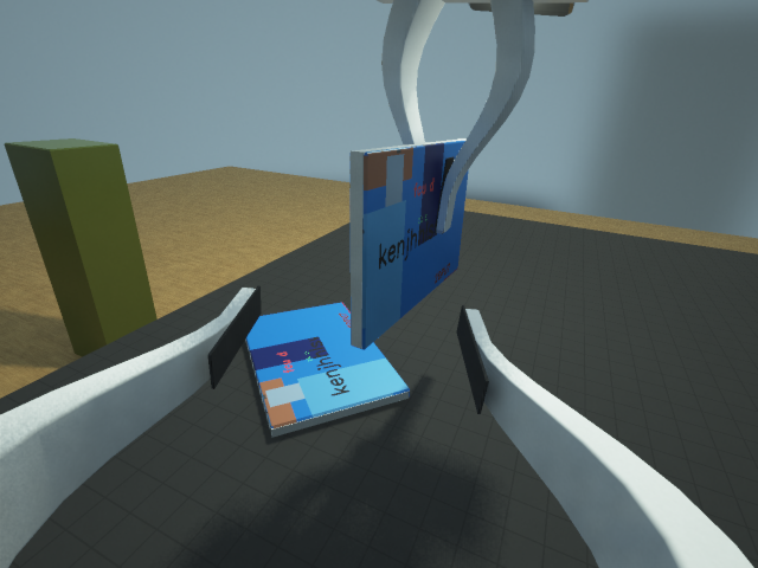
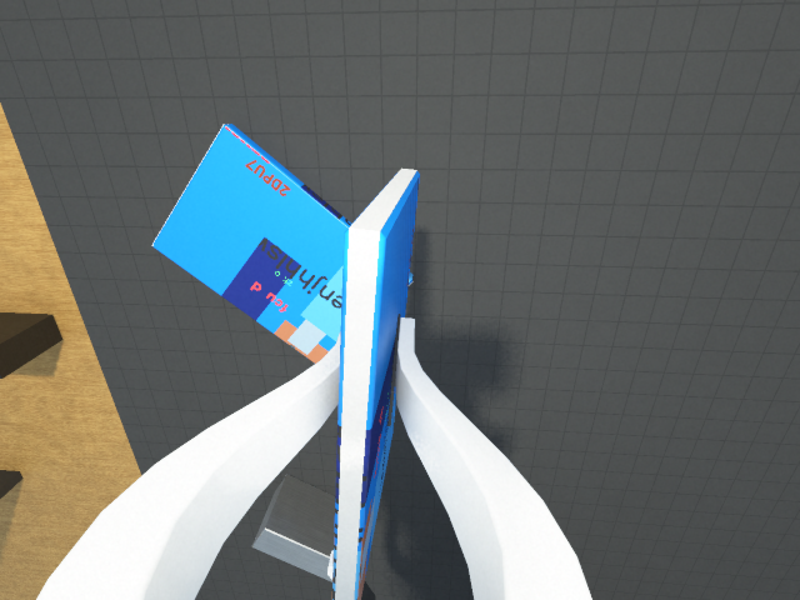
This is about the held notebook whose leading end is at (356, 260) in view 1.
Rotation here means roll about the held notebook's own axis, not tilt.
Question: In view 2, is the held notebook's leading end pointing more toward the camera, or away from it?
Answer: away
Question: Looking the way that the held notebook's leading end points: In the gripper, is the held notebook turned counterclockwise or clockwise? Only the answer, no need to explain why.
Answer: clockwise
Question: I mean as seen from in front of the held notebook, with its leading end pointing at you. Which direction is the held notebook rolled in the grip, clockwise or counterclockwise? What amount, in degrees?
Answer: counterclockwise, 5°
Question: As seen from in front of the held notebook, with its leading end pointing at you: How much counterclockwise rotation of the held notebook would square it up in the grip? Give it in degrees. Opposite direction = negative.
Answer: -5
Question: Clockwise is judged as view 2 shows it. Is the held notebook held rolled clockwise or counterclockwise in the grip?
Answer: clockwise
